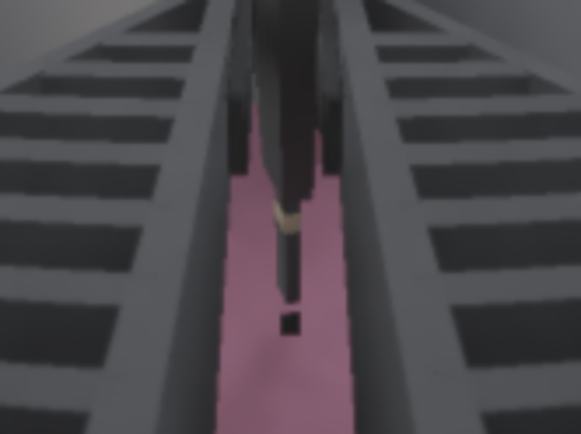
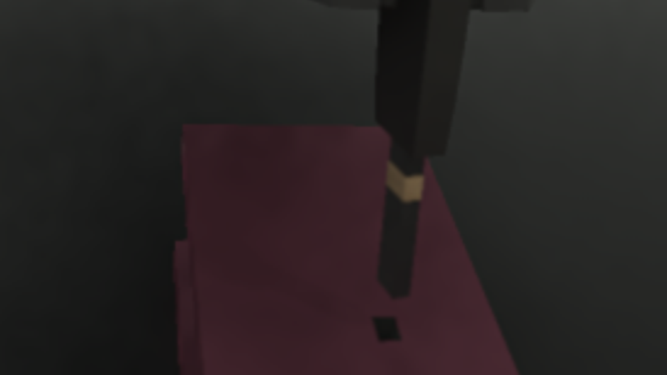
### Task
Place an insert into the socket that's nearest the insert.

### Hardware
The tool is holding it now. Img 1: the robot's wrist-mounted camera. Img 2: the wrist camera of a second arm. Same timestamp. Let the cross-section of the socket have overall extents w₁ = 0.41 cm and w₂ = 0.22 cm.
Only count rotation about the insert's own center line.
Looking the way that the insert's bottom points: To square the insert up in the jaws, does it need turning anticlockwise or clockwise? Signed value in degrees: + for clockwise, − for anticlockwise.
15
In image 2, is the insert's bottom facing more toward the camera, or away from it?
Away
